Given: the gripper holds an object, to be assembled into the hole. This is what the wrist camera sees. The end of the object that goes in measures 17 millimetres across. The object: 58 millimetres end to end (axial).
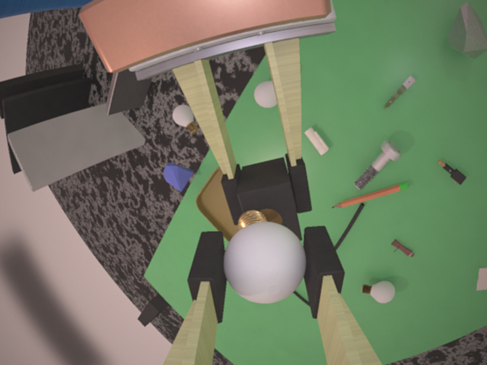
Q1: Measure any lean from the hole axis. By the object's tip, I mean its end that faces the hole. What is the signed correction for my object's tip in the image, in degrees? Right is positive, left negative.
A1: 11°

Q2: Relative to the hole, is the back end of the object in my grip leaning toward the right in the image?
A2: Yes

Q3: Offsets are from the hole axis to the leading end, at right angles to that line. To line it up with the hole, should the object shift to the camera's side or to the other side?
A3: the other side

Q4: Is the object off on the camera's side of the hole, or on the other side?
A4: the camera's side

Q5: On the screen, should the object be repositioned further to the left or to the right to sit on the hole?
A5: It should be repositioned further to the right.

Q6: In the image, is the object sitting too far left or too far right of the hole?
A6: Left

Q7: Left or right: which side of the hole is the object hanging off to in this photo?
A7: left
